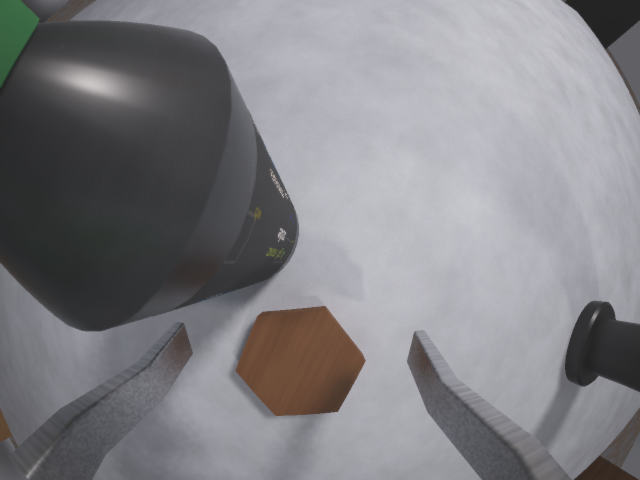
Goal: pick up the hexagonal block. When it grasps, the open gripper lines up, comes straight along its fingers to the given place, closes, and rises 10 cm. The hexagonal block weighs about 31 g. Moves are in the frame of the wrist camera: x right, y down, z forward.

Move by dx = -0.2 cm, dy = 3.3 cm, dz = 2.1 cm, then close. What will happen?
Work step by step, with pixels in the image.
Open fingertips: (211, 377) and (387, 384)
Their height above the table: 2.5 cm
Way in: clear.
Between the pads: nothing. They close 0.9 cm short of it.
Answer: The fingers miss it, and close on air.
